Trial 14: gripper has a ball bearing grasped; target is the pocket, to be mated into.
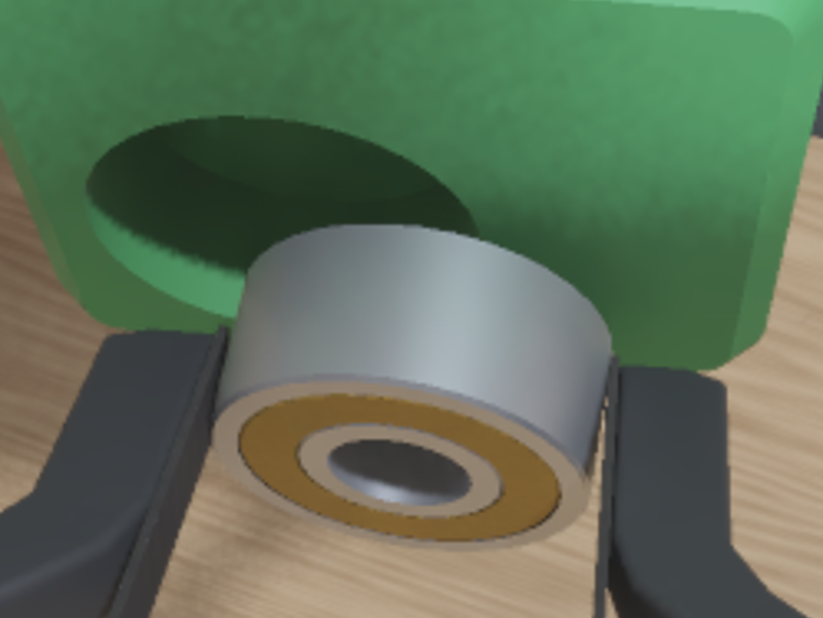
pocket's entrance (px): (285, 233)
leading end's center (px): (428, 328)
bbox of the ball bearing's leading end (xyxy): [243, 224, 611, 416]
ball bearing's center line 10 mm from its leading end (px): (399, 473)
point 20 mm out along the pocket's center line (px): (238, 541)
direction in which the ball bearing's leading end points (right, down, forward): [0.12, -0.90, 0.43]
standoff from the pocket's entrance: 2.6 mm
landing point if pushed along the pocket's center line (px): (432, 292)
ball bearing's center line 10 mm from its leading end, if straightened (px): (411, 474)

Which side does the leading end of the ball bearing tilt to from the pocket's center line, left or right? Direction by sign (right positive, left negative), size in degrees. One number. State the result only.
4

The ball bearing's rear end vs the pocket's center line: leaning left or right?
left

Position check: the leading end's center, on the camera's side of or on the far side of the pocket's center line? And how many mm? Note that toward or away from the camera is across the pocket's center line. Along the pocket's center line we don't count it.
far side, 4.3 mm

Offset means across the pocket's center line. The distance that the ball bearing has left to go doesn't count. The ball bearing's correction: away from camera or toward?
Toward the camera.

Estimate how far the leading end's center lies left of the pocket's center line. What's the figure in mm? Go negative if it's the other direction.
-9.2

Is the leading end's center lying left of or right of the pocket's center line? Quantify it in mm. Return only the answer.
right, 9.2 mm
